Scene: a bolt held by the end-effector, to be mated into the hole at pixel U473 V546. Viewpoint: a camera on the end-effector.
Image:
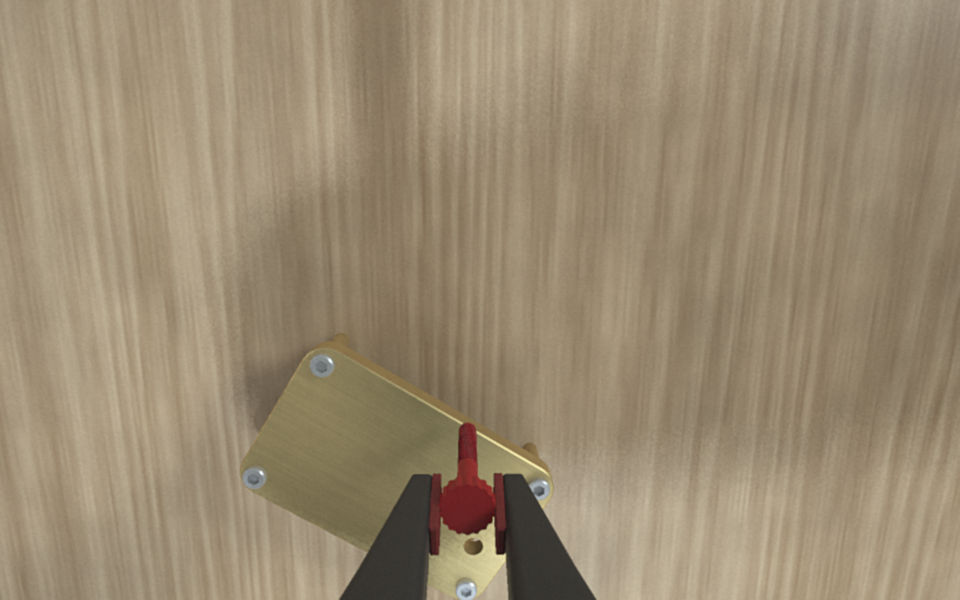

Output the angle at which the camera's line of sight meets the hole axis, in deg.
36.0
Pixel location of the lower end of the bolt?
(467,430)
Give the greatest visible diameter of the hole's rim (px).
20
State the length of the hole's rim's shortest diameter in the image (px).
17
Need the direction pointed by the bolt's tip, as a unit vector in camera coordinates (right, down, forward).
[-0.02, -0.22, 0.98]
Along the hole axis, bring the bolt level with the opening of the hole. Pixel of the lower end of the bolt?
(467,418)
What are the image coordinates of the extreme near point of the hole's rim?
(473,537)
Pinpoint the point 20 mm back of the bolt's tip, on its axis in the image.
(467,467)
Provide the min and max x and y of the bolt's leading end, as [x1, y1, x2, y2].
[458, 422, 476, 438]
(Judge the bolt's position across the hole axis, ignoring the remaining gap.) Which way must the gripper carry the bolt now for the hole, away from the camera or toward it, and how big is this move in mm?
Away from the camera, 41.5 mm.
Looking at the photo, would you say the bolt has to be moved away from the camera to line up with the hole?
Yes
